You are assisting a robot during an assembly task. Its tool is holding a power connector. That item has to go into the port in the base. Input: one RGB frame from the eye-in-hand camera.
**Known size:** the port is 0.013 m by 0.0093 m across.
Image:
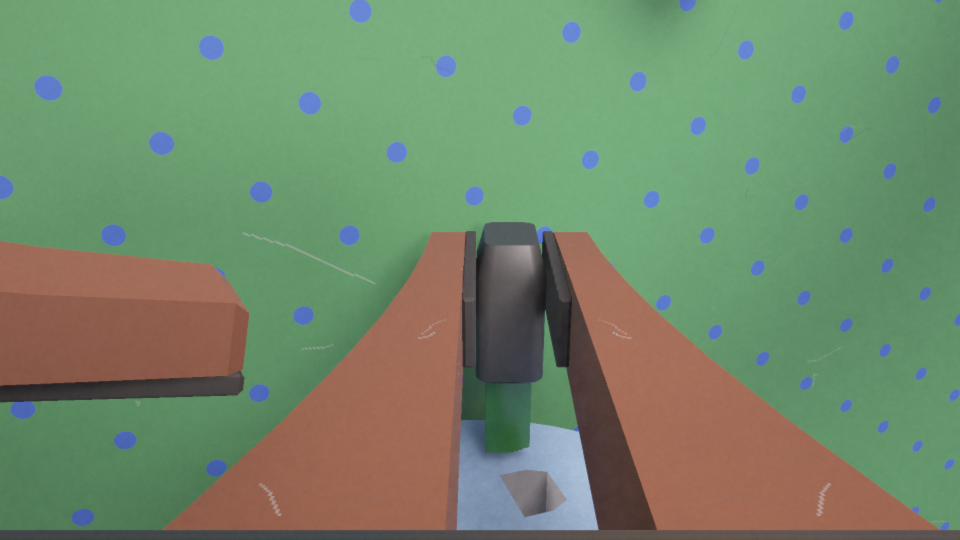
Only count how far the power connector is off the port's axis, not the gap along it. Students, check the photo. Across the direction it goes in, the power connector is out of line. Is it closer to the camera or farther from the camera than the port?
Farther
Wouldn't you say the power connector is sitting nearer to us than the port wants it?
No
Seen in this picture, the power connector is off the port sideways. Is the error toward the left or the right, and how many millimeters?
Toward the left, 5.7 mm
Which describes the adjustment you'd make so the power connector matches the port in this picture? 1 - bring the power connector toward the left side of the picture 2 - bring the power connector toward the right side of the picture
2
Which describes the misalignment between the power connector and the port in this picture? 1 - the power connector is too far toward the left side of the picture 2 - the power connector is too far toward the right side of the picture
1
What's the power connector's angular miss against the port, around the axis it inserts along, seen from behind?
19.0 degrees clockwise
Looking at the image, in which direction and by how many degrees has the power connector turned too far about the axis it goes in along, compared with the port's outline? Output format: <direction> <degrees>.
clockwise 19.0
